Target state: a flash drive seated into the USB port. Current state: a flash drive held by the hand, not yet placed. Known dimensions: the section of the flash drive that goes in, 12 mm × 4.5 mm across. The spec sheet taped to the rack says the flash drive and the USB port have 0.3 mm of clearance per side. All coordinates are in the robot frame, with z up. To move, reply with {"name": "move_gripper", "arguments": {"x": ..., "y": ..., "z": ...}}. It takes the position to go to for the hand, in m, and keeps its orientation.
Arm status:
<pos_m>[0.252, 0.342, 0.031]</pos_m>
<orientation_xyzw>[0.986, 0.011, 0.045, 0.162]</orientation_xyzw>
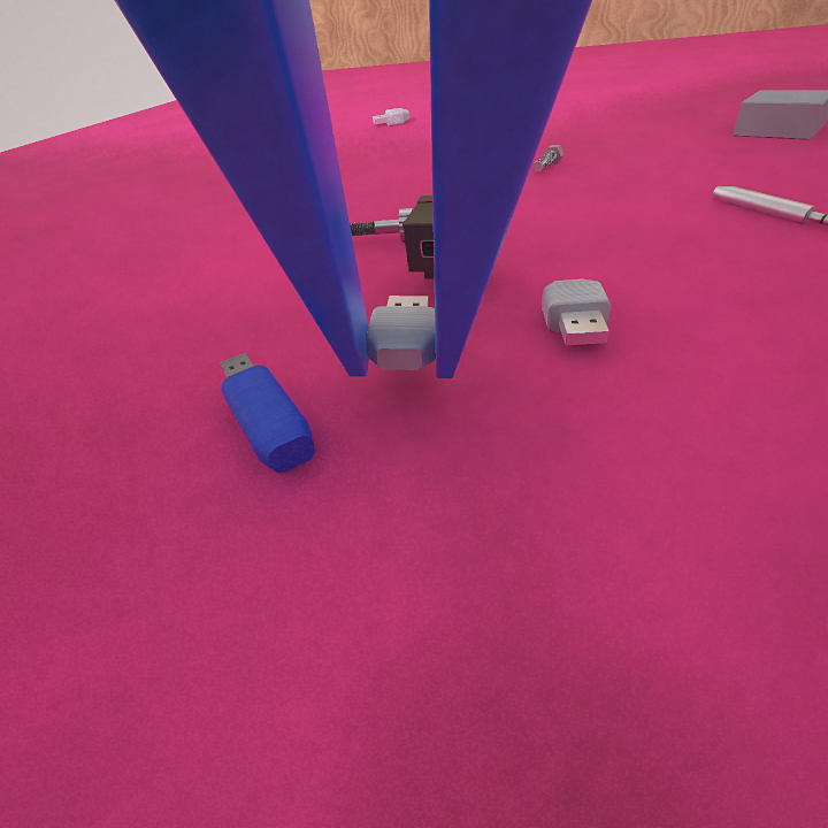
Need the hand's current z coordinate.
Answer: 0.031 m

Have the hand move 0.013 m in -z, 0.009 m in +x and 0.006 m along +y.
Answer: {"name": "move_gripper", "arguments": {"x": 0.261, "y": 0.348, "z": 0.018}}
